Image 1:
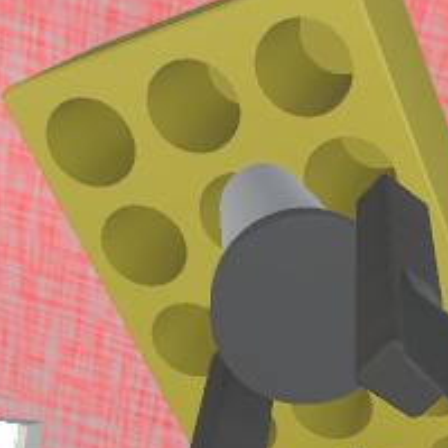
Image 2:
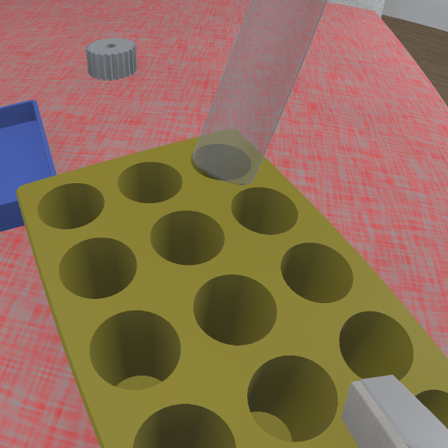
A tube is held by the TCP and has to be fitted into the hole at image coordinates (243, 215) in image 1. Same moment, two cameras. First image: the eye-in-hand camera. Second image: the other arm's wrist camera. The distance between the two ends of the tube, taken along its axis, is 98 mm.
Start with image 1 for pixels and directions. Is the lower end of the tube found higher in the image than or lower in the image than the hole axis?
Higher
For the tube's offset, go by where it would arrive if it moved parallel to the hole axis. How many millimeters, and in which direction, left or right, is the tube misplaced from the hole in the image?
11.2 mm, right
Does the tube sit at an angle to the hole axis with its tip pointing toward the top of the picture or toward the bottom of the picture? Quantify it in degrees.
Down, 14 deg
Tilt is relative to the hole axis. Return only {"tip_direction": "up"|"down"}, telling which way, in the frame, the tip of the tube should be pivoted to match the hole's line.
{"tip_direction": "up"}
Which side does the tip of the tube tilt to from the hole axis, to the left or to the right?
Left
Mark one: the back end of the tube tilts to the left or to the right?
right
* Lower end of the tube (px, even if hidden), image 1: [264, 206]
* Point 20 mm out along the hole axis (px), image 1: [218, 248]
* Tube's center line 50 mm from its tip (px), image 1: [280, 243]
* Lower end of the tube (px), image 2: [221, 170]
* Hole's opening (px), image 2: [187, 236]
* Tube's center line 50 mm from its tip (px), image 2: [282, 17]
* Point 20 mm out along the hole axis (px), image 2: [190, 187]
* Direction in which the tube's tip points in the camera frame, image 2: [-0.30, 0.83, 0.47]
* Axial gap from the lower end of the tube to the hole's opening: 17.7 mm
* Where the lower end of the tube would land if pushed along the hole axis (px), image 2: [217, 212]
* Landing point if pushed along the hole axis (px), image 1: [284, 179]
